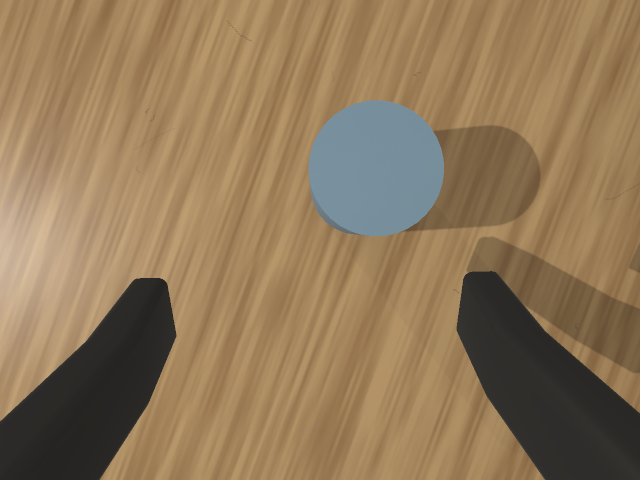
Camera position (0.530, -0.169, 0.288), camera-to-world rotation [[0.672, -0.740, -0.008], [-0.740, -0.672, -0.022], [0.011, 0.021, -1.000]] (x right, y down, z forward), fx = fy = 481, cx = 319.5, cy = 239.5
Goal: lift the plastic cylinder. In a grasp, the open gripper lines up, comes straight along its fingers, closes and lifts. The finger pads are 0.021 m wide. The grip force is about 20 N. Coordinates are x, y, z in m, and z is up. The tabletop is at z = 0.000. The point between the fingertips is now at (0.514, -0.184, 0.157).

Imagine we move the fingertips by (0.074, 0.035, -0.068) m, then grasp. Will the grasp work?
No

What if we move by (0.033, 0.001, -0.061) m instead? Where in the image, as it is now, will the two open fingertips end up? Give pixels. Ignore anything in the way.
(271, 222) and (469, 218)

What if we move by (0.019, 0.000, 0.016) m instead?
(204, 263) and (533, 256)

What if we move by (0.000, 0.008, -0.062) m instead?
(202, 271) and (398, 267)

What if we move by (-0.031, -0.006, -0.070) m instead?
(182, 346) and (371, 342)
